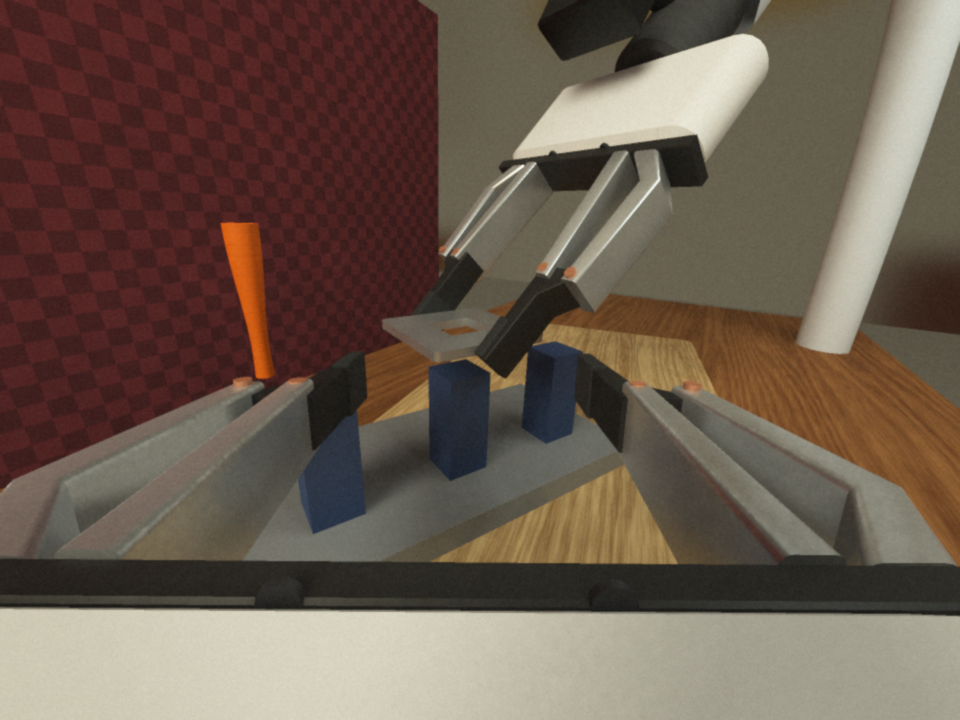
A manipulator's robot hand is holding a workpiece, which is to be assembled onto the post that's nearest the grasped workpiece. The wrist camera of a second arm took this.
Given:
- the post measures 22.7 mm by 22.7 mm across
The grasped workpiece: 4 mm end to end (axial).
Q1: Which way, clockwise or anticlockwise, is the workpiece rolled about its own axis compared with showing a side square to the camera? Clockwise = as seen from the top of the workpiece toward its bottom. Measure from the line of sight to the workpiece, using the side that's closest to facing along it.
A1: anticlockwise
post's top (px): [459, 369]
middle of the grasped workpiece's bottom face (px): [460, 334]
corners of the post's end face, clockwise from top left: [428, 366], [466, 358], [490, 372], [450, 382]
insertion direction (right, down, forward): [-0.03, 0.94, 0.35]
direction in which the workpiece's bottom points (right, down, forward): [-0.03, 0.94, 0.35]
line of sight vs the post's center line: 68.1°
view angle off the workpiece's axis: 73.1°

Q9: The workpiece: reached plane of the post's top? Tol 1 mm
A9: no
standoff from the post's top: 18.3 mm
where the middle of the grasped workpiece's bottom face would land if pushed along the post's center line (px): [459, 369]
